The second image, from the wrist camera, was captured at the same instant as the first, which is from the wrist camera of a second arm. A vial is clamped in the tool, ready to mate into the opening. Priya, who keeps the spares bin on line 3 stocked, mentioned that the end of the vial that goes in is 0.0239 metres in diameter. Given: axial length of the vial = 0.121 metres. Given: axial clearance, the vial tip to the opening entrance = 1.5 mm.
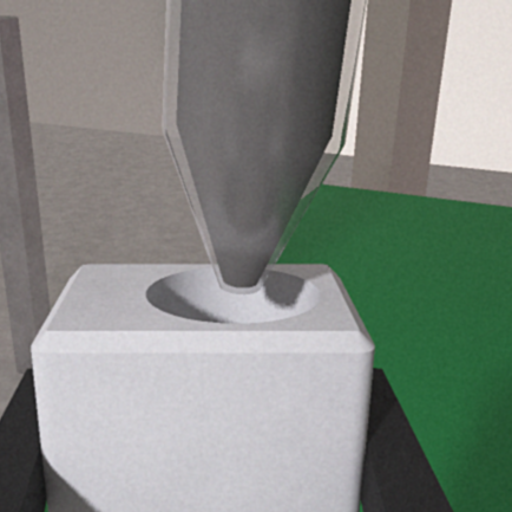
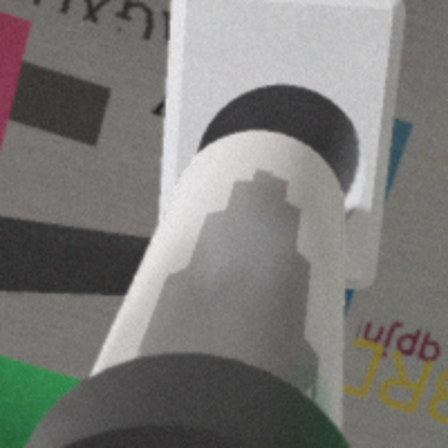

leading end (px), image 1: [239, 286]
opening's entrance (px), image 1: [233, 292]
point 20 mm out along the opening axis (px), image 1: [234, 152]
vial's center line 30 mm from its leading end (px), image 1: [260, 64]
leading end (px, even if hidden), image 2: [267, 178]
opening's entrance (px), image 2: [280, 171]
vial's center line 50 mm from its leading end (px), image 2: [242, 286]
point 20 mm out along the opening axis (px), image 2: [286, 199]
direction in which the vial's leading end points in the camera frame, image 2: [0.10, -0.41, 0.91]
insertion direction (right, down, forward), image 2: [0.01, -0.36, 0.93]
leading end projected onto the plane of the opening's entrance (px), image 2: [266, 176]
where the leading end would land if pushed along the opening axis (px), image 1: [239, 296]

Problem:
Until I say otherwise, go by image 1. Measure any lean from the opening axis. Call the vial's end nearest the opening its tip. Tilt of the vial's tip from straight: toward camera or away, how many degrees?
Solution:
Away, 5°

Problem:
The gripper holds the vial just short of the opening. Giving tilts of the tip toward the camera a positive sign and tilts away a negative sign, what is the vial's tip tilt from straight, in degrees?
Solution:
-5°

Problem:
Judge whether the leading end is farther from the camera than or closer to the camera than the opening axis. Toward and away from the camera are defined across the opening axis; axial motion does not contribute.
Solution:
closer

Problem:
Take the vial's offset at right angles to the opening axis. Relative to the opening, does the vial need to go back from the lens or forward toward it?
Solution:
Back from the lens, 1.9 mm.

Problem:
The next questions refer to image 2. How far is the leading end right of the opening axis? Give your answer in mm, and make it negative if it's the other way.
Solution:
-2.0

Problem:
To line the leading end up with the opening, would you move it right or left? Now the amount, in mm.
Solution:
right, 2.0 mm
